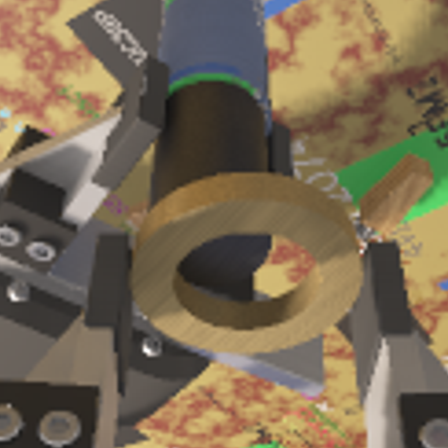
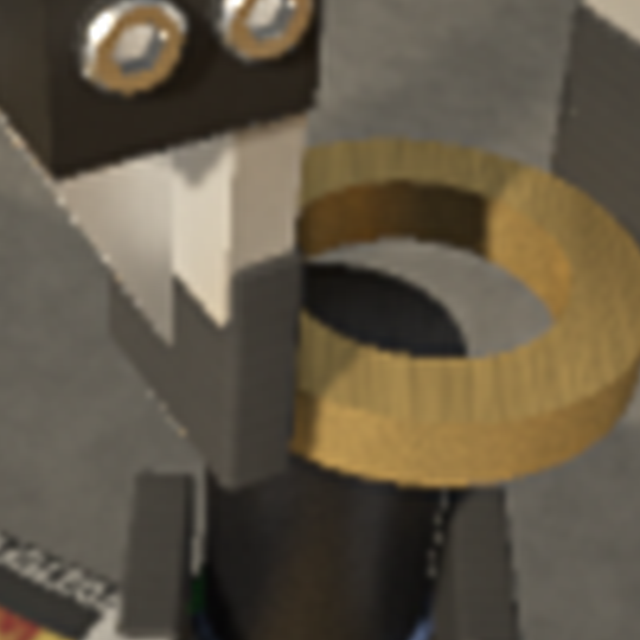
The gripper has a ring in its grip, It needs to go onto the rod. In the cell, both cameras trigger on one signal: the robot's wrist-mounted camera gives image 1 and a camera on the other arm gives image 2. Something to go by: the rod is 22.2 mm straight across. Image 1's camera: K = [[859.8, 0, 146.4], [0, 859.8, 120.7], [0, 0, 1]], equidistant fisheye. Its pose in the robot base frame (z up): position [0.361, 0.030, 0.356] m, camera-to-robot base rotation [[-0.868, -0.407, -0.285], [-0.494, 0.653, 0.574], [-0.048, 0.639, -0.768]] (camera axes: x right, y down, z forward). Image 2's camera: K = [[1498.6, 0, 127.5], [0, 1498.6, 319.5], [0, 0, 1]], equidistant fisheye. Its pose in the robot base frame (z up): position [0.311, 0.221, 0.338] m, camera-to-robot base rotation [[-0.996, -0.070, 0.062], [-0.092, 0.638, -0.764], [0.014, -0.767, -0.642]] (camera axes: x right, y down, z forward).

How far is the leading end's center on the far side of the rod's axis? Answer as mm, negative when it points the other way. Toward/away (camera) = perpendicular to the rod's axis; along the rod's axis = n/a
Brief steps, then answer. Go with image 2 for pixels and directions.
Image 2: leading end at (415, 325), rod at (337, 341)
Image 1: leading end at (245, 256), rod at (207, 245)
Let g be the gap along the axis, d the offset away from image 2's camera, and s the offset to the right in image 2
s ≈ 6.5 mm
In image 2 it looks 2.0 mm out along the axis: 0.77 g + 0.64 d - 0.02 s = 2.0
In image 1 it looks 1.7 mm out along the axis: 0.73 g - 0.54 d + 0.42 s = 1.7
Solving: g = 0.6 mm, d = 2.7 mm
Answer: 2.7
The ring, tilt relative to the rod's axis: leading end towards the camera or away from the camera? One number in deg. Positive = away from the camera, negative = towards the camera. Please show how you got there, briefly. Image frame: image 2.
If it were straight, the ring would be seen about 51° from end-on
It's seen about 52° from end-on
Its tail end leans 52 - 51 = 1° away from the camera, so its leading end points towards the camera
Answer: -1
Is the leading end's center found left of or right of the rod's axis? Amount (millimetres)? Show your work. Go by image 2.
Leading end at (415, 325), rod at (337, 341)
Gap along the axis ≈ 0.6 mm
Pushed straight on, it lands at (414, 330)
Its miss has a component of 75.3 px right
Scale that way ≈ 11.64 px/mm
Offset = 75.3 / 11.64 = 6.5 mm
Answer: 6.5 mm right
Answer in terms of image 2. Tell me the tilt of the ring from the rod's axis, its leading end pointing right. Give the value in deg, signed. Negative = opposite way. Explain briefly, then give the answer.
Leading end at (415, 325)
10 mm back along its center line: (428, 229)
If it were straight, that would be at (427, 231)
The difference has a component of 1.2 px right
At about 12.15 px/mm, that's 1.2 / 12.15 = 0.1 mm
Its tail end leans asin(0.1 / 10) = 1° that way, so its leading end points left
Answer: -1
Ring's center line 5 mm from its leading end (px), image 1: (246, 277)
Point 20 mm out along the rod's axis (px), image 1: (204, 336)
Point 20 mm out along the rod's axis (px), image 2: (354, 143)
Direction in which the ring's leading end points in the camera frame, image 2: [0.01, 0.79, 0.62]
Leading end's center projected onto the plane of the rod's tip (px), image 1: (245, 253)
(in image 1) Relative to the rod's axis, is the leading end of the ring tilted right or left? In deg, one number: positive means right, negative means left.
-1
